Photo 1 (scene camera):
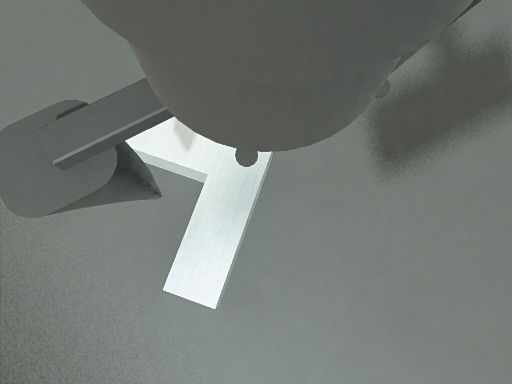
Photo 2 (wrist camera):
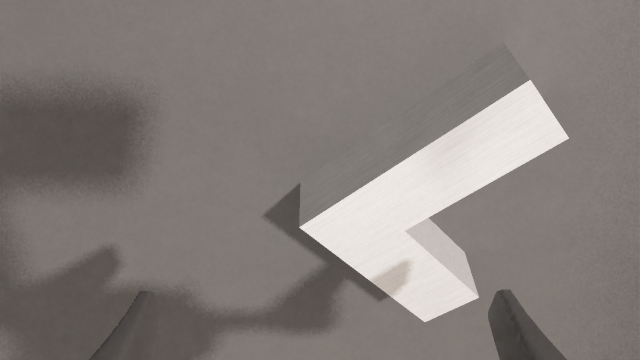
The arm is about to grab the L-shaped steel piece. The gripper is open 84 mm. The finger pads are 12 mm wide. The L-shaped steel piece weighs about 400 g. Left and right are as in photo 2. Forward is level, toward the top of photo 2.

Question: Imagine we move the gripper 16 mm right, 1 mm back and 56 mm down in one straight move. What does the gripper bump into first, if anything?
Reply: The table

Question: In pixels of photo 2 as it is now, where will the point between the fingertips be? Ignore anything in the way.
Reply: (368, 167)

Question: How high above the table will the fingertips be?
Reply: -9 mm

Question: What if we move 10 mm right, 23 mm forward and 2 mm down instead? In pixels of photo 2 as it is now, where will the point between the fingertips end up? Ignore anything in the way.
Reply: (370, 231)

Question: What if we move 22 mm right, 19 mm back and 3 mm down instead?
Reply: (403, 332)

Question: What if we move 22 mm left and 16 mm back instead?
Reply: (244, 339)

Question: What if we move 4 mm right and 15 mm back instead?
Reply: (338, 335)

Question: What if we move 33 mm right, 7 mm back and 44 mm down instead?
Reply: (422, 201)
